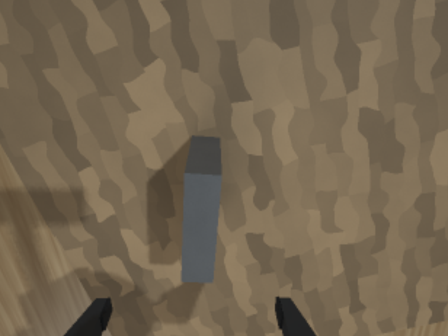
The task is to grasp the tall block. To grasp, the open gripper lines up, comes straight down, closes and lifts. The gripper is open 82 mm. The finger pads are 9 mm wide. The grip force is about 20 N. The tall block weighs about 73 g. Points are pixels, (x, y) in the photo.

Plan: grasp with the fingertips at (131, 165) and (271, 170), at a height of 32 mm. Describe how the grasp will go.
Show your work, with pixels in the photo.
Way in: clear.
The fingers overlap it by 34 mm from their tips.
Width at the pads: 18 mm
Once gripped, the pads press on it head-on.
Weight: about 73 g
Center of mass: (201, 204), 24 mm horizontally from the middle of where it's gripped
The pads can hold that.
Answer: It's held firmly, and lifts cleanly.
